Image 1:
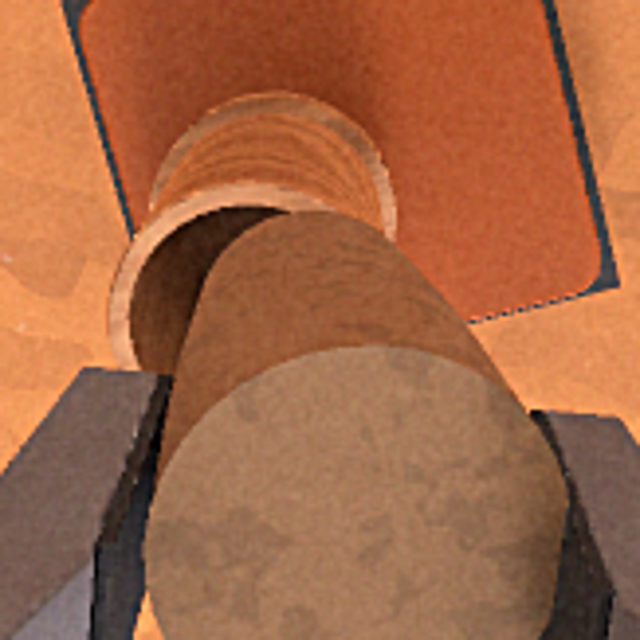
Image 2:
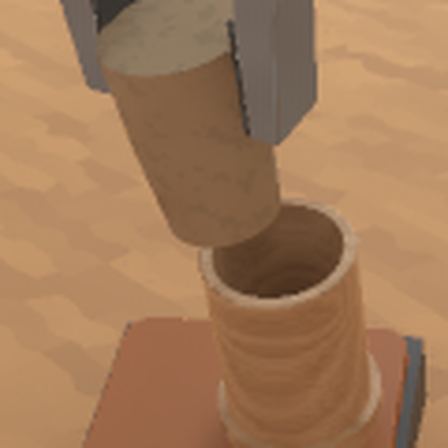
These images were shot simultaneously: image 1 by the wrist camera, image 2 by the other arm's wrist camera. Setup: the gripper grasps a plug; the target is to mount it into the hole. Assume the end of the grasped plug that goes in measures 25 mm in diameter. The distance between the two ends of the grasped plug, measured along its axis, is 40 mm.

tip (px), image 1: (310, 319)
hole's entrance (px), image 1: (250, 322)
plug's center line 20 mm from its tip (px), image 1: (330, 409)
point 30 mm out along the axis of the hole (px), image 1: (221, 450)
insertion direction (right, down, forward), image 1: [0.00, -0.15, 0.99]
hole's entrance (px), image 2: (278, 249)
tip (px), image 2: (224, 209)
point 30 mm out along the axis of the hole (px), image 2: (259, 130)
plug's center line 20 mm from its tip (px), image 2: (200, 123)
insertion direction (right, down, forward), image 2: [0.03, 0.77, 0.63]
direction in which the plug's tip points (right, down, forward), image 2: [0.13, 0.80, 0.59]
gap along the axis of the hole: 1.34 cm
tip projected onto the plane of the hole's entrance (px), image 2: (234, 260)
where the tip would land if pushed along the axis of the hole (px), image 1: (314, 275)
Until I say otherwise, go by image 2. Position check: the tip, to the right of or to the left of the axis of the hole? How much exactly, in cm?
left, 0.85 cm
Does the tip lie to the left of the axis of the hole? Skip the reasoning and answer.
yes
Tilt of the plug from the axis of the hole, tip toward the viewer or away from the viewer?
toward
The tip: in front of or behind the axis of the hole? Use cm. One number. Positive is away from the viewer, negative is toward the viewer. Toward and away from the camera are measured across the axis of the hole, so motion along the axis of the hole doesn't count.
-0.07
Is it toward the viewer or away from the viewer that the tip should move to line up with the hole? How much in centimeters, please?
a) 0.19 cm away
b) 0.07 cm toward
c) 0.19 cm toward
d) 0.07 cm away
d
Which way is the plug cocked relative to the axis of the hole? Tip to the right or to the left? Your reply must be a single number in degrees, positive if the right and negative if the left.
5
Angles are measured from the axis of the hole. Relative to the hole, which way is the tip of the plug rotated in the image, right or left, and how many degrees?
Right, 5 degrees
